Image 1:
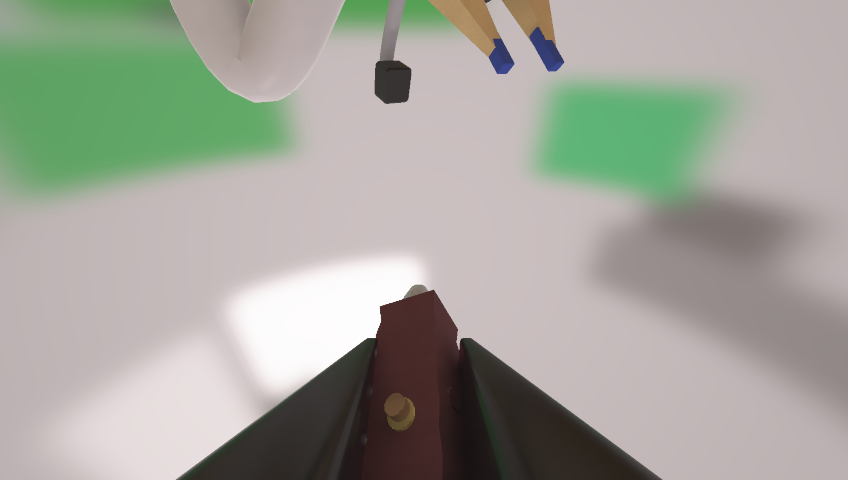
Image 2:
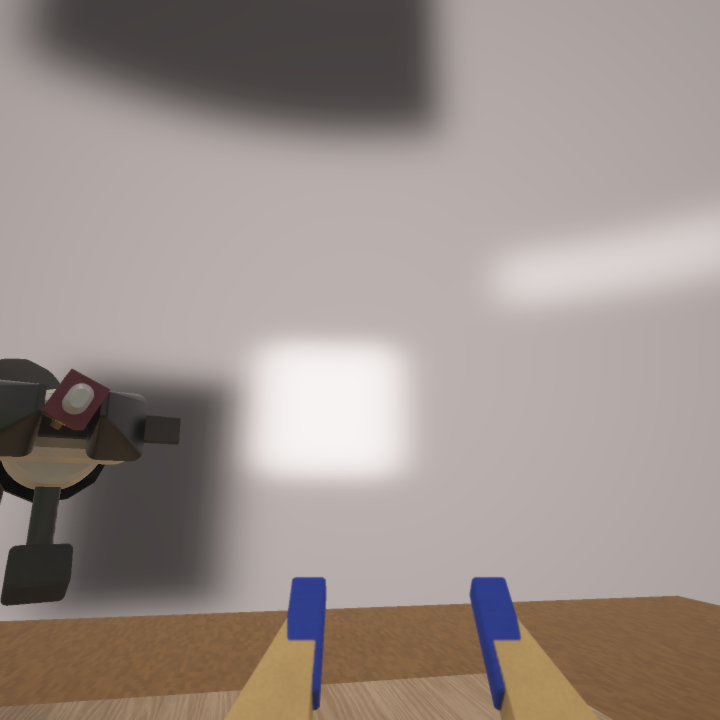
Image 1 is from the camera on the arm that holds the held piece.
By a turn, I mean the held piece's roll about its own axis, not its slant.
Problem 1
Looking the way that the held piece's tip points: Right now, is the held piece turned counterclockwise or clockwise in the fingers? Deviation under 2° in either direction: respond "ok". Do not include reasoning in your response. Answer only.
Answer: Counterclockwise
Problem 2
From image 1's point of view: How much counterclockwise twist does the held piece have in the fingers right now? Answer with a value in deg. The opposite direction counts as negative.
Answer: 24
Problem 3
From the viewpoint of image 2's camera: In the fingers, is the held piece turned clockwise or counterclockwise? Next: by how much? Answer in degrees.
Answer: Clockwise, 24°
